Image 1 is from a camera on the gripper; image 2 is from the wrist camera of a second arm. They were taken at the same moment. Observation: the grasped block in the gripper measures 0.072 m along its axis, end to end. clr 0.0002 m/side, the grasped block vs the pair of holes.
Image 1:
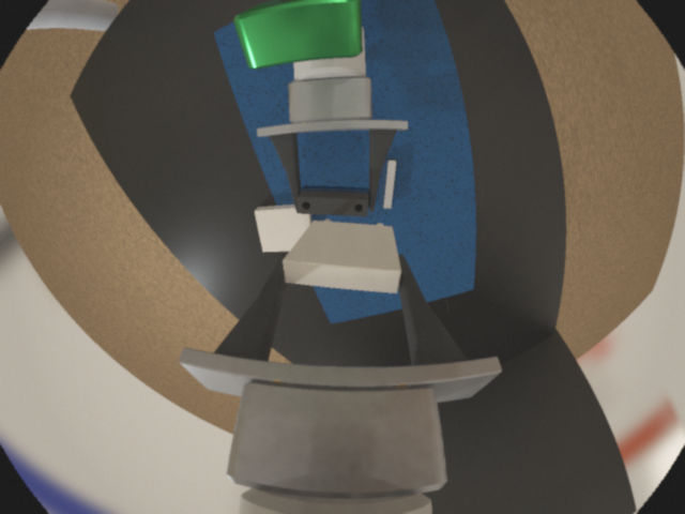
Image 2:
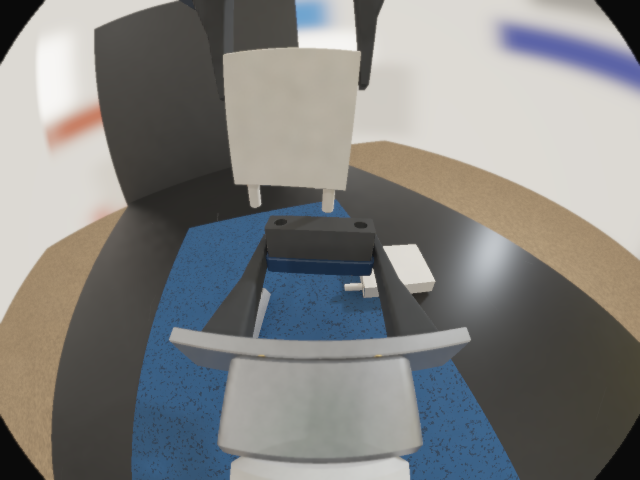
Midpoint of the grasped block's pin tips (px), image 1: (353, 224)
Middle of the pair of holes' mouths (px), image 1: (332, 206)
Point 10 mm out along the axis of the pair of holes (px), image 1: (330, 212)
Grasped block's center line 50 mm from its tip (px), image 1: (345, 255)
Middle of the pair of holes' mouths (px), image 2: (320, 223)
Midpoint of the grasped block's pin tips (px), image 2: (290, 207)
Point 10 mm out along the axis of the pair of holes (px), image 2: (320, 202)
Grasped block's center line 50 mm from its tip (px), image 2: (290, 102)
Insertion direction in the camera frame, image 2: [-0.01, 0.83, 0.56]
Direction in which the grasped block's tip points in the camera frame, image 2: [-0.05, 0.75, 0.66]
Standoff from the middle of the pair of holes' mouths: 1.4 mm
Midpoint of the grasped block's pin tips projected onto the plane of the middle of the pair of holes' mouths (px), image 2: (290, 210)
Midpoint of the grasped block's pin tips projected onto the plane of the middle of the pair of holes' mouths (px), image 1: (353, 223)

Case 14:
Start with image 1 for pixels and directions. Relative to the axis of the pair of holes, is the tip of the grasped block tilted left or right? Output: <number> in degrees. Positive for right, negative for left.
4.0

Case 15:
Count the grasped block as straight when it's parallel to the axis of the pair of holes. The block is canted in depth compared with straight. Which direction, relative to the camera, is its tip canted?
Away from the camera

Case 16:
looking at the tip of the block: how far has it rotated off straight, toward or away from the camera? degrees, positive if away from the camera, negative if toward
+6.4°

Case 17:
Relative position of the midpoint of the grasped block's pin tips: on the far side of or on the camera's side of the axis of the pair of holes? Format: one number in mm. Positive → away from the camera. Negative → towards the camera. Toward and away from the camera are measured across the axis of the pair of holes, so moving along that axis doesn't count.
9.7

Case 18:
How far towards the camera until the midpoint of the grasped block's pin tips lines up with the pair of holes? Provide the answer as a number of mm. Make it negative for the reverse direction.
9.7

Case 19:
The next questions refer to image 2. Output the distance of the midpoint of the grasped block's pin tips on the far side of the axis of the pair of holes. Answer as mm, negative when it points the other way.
13.7

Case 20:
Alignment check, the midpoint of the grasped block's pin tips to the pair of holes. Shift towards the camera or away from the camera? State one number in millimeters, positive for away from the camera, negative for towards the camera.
-13.7
